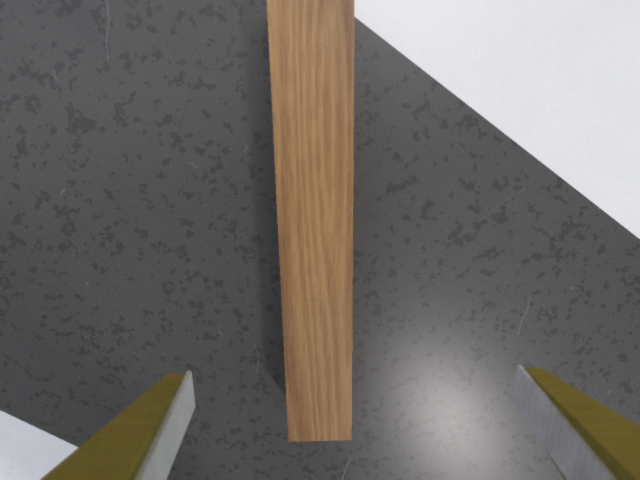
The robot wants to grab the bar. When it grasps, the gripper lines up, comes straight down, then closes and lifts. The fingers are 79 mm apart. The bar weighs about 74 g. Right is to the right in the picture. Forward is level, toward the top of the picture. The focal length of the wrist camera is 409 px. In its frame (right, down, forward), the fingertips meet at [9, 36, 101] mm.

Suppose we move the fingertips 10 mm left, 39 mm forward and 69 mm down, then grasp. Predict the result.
It's held firmly, and lifts cleanly.

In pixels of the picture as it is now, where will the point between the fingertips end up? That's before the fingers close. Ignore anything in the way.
[313, 184]

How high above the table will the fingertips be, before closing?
19 mm
